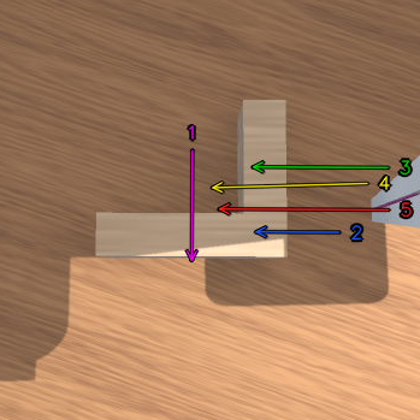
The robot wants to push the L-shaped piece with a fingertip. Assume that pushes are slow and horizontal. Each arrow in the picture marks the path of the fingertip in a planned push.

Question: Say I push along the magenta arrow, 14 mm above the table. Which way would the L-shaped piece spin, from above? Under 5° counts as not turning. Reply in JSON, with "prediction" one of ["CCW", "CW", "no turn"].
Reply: {"prediction": "CCW"}

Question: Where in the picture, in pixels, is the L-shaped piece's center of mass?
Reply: [218, 208]

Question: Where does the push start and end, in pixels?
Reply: From [192, 150] to [191, 260]
